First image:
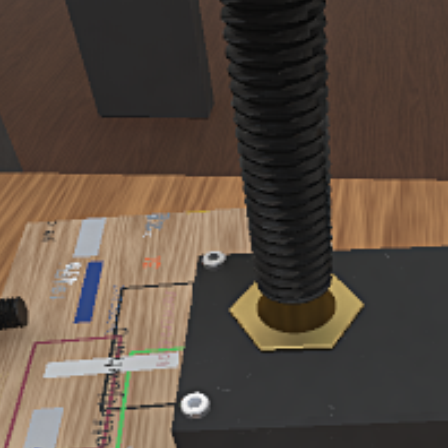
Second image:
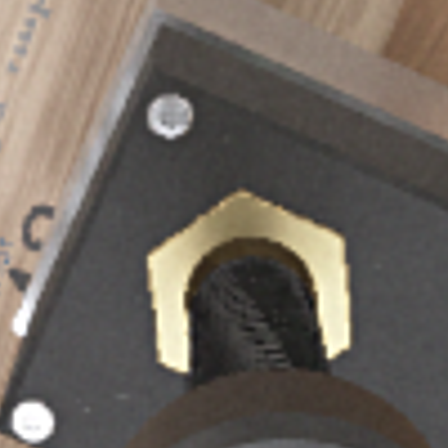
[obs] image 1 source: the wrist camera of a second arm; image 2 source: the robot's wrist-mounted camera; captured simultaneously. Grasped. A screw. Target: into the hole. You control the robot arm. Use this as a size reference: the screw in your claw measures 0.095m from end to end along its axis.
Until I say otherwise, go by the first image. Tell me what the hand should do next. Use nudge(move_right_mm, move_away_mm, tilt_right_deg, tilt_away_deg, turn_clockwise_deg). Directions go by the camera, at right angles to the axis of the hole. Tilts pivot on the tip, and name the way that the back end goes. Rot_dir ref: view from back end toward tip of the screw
nudge(0.0, 0.0, 0, 0, 0)
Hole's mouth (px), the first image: (296, 305)
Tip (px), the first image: (294, 281)
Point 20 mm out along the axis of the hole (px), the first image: (291, 242)
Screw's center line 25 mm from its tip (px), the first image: (287, 193)
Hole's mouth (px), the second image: (250, 301)
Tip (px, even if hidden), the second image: (252, 316)
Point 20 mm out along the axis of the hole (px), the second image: (255, 340)
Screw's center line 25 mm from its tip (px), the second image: (258, 369)
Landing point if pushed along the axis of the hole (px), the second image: (250, 301)
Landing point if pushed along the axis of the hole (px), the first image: (296, 305)
